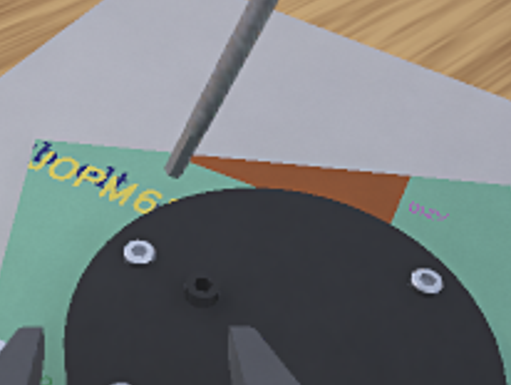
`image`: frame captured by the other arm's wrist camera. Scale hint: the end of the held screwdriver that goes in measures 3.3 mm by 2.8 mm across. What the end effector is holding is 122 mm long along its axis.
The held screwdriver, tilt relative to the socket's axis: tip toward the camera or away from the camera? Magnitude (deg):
Away, 4°
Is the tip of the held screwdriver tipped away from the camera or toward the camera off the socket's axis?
Away
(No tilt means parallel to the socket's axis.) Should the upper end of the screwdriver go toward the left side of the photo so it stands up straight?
Yes
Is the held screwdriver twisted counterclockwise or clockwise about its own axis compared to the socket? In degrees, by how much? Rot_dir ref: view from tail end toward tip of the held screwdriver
Can't tell exactly from this view: probably between 14° clockwise and 30° counterclockwise. I'd look again from closer, or from another side.
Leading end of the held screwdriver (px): (173, 171)
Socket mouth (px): (203, 284)
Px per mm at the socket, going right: 5.3
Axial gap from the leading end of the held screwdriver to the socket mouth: 2.80 cm
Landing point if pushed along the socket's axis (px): (160, 282)
